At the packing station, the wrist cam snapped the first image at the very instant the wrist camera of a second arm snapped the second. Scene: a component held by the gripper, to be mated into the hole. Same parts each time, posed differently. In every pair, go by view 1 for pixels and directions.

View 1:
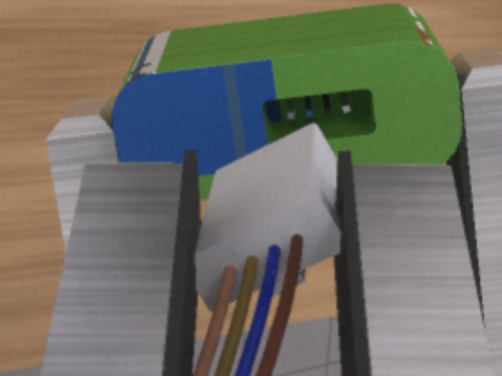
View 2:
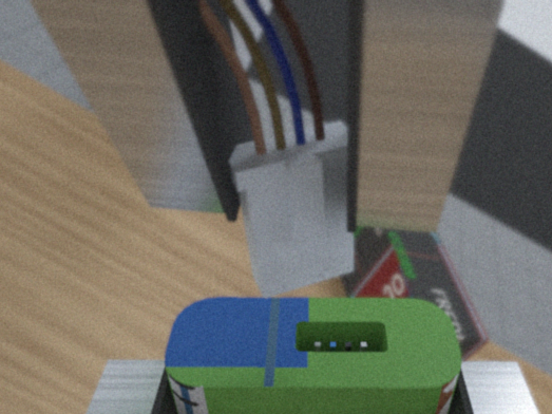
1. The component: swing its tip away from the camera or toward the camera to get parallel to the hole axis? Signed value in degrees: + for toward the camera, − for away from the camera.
-0.2

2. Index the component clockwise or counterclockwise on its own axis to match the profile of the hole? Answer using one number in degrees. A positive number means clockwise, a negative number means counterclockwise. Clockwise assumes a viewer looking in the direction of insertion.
+21.7

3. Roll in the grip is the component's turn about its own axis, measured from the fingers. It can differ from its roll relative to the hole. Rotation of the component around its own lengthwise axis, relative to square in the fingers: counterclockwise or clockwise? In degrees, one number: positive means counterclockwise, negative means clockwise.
+29.3

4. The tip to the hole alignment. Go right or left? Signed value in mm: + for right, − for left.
+5

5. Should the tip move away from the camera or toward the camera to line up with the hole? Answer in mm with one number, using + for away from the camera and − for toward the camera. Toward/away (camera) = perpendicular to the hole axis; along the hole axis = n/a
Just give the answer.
0

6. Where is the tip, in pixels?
[275, 165]

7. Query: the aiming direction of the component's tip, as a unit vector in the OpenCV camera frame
[0.07, -0.25, 0.97]

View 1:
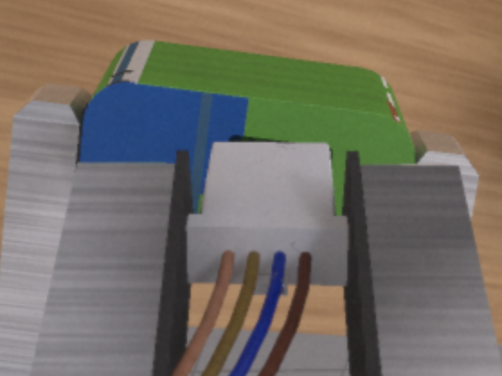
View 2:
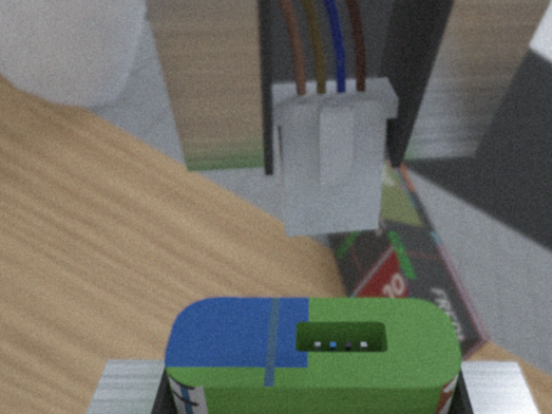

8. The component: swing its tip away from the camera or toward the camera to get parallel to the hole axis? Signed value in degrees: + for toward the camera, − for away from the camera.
-1.5

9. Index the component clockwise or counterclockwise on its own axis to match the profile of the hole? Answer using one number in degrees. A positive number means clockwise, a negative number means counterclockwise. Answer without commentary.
+7.4

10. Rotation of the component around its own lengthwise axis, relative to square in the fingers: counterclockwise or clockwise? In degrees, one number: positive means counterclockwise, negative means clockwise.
0.0

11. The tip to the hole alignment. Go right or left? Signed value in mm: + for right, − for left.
+1

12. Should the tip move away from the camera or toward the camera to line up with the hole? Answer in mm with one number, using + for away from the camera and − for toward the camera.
+6

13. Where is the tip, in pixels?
[270, 163]

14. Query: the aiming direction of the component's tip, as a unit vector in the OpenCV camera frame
[0.03, -0.27, 0.96]

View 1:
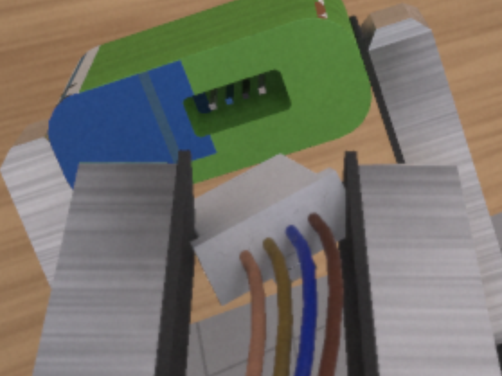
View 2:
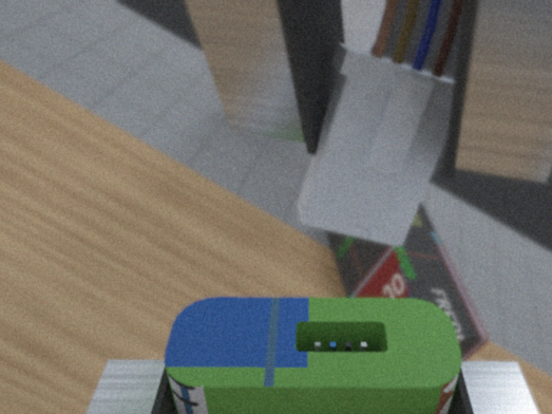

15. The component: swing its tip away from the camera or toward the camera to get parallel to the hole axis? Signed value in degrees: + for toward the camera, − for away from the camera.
+19.2

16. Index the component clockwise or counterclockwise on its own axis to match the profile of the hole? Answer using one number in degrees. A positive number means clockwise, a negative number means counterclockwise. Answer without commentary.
+5.1

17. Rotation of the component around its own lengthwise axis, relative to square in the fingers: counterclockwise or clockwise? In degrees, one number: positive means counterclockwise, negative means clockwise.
+26.4

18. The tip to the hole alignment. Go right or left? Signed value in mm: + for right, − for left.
-1

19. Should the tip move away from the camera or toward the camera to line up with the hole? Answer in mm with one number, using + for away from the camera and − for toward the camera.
-2

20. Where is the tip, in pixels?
[240, 200]

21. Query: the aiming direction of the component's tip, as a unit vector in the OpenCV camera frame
[-0.20, 0.03, 0.98]
